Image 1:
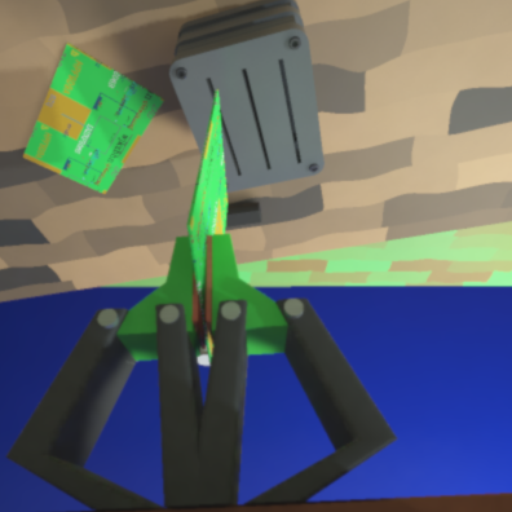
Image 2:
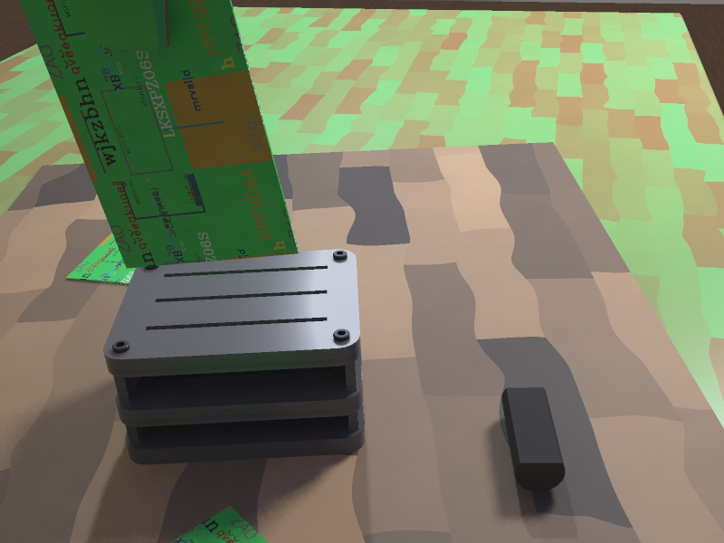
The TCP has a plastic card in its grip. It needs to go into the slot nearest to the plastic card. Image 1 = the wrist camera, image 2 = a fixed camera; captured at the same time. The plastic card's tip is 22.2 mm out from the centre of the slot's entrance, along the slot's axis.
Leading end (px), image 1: (222, 151)

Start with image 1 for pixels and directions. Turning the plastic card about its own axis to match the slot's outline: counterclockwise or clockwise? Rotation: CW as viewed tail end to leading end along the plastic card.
Counterclockwise

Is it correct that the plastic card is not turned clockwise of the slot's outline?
No
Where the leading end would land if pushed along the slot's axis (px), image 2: (220, 324)
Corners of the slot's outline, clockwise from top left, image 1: (205, 79), (210, 78), (241, 174), (237, 175)
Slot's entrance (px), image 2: (236, 323)
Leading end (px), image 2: (210, 260)
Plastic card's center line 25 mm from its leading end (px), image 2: (184, 183)
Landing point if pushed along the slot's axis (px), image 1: (223, 123)
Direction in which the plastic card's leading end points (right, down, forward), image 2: [0.19, 0.84, 0.50]

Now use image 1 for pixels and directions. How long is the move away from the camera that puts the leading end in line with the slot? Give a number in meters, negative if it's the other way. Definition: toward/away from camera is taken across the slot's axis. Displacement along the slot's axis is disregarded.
0.005

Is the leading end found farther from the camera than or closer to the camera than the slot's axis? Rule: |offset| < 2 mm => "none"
Closer
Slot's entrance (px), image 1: (225, 131)
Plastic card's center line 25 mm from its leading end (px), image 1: (218, 182)

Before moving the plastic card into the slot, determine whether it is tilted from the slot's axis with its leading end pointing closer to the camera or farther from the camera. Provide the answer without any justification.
Farther

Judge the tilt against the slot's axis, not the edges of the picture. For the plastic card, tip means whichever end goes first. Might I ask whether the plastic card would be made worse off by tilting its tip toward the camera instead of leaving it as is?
No
